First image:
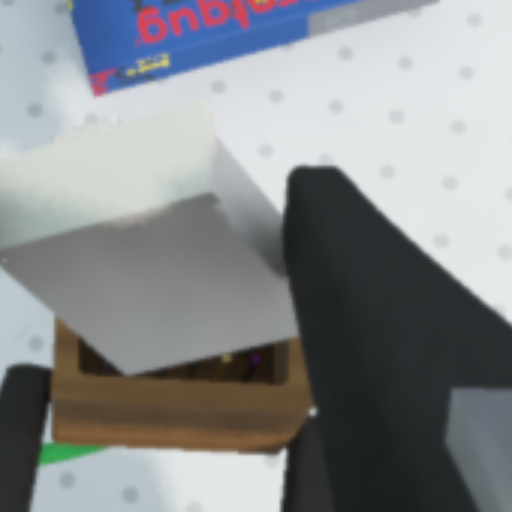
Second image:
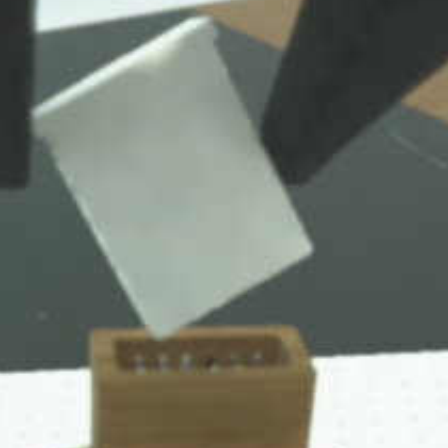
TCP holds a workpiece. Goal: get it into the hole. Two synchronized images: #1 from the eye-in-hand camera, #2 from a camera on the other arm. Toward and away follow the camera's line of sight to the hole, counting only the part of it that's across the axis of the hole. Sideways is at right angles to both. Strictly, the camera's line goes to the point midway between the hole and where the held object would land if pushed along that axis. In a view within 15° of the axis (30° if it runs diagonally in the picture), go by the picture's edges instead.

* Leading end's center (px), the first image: [218, 314]
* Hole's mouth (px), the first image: [183, 337]
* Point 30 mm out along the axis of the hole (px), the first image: [211, 245]
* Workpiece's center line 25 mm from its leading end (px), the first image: [105, 200]
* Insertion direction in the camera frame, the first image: [0.03, 0.42, 0.91]
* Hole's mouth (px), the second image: [201, 352]
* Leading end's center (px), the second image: [227, 288]
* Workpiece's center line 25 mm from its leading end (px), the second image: [129, 100]
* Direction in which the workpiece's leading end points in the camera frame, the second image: [0.47, 0.82, 0.34]
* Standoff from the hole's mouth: 8 mm
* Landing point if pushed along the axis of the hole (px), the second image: [223, 350]
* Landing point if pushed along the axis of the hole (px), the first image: [210, 337]

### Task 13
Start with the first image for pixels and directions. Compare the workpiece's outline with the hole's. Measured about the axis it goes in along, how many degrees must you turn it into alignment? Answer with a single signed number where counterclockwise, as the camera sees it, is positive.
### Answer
-7 degrees

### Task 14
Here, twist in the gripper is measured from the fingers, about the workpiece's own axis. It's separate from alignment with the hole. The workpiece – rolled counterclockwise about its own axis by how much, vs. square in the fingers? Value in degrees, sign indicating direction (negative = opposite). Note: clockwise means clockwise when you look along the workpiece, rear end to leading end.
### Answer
3

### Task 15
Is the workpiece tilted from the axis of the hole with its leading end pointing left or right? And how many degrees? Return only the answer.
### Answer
Right, 30 degrees

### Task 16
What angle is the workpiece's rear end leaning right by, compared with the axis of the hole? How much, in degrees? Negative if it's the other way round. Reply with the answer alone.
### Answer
-30

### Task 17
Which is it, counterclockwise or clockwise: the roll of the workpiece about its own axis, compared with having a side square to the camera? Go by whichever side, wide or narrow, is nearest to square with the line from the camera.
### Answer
Clockwise

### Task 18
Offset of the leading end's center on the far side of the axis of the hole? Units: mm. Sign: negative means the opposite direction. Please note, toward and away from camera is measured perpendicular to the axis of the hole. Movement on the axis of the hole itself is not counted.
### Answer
1

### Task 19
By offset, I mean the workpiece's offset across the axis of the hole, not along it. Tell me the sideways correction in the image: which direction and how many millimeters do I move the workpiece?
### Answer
Left, 3 mm

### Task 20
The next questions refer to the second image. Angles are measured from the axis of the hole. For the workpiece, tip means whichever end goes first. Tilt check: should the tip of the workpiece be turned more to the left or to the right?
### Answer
left
